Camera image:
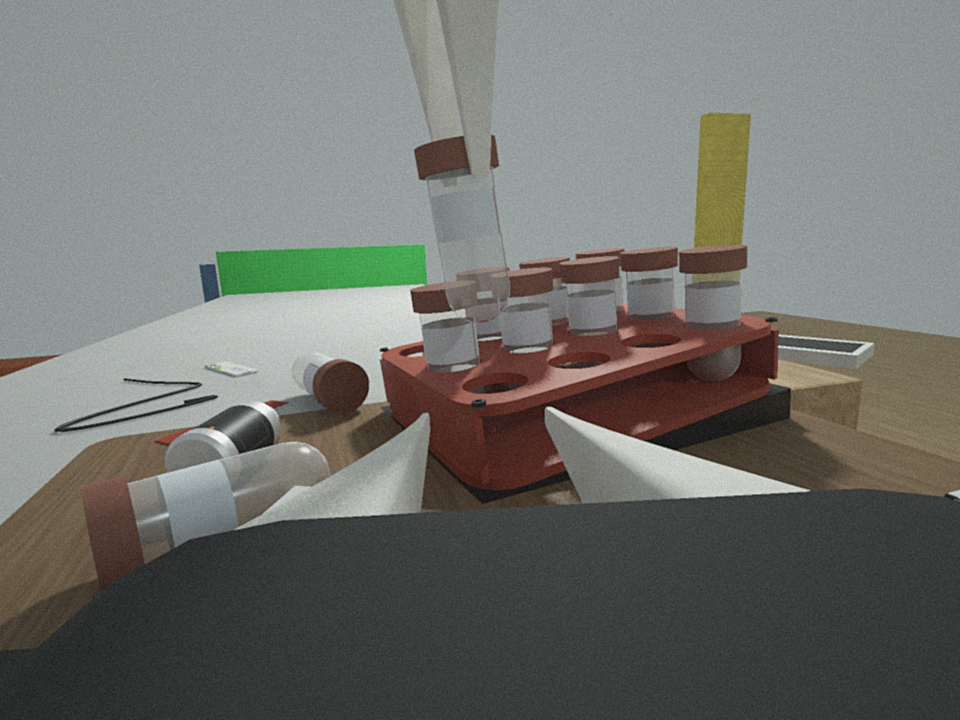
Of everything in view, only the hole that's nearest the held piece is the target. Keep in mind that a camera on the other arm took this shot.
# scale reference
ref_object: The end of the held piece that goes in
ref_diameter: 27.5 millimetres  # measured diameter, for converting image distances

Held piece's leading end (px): (483, 321)
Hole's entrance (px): (495, 382)
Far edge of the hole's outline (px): (493, 373)
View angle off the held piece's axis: 80 degrees
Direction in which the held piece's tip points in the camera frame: [0.16, 0.95, 0.25]
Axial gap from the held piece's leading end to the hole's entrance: 26.6 mm
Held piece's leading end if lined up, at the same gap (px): (487, 323)
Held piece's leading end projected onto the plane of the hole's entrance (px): (490, 379)
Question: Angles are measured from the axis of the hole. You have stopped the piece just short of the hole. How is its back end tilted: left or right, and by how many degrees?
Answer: Left, 2°
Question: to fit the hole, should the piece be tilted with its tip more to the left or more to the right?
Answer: left
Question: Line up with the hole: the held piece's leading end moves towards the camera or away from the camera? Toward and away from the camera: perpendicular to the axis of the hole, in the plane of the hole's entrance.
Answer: Towards
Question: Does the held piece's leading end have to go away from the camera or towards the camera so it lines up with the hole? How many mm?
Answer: 5.2 mm towards
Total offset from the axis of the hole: 5.6 mm
